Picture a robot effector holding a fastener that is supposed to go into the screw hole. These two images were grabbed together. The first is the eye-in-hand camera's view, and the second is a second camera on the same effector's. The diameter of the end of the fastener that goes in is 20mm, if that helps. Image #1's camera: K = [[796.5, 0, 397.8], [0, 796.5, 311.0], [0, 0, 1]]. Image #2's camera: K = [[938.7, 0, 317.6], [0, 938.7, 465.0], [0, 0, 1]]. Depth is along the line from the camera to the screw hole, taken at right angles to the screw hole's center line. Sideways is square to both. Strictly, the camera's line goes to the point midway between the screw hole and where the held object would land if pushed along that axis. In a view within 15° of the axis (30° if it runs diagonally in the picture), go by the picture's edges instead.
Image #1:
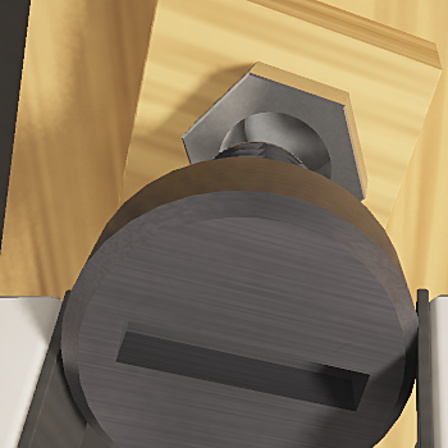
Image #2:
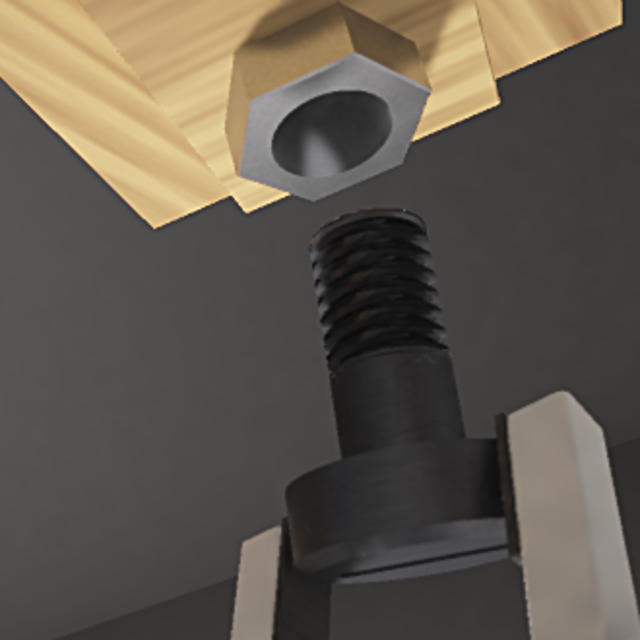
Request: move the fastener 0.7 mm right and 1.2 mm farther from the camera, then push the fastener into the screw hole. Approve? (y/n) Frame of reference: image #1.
No. Swing the fastener's tail end 7° left and 4° farther from the camera, pivoting on its leading end. Then make that move, and guide it straight in.
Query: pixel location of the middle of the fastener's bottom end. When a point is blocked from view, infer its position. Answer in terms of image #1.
(257, 197)
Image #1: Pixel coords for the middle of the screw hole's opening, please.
(275, 168)
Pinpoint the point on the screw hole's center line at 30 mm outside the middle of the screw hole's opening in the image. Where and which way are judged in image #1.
(248, 228)
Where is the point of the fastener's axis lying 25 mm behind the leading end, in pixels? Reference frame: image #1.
(253, 258)
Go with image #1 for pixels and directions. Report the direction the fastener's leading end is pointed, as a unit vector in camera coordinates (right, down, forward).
[-0.13, -0.46, 0.88]
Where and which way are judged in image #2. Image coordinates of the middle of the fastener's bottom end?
(367, 236)
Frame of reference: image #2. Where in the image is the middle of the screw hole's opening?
(332, 136)
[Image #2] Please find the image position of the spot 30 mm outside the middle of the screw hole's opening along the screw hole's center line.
(378, 287)
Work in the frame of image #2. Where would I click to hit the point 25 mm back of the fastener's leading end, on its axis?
(391, 379)
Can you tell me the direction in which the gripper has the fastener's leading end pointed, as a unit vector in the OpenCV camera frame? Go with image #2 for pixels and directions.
[-0.14, -0.96, 0.25]
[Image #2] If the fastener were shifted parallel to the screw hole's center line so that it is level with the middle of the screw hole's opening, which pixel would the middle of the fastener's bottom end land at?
(337, 139)
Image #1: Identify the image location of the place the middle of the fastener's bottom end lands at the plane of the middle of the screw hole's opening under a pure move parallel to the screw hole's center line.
(274, 161)
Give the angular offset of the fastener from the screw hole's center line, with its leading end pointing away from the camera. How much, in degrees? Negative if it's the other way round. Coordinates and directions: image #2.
-4
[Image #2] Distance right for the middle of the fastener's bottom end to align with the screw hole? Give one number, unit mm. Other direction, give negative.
-0.7
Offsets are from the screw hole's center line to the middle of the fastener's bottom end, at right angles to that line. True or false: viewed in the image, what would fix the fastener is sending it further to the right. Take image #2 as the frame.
False
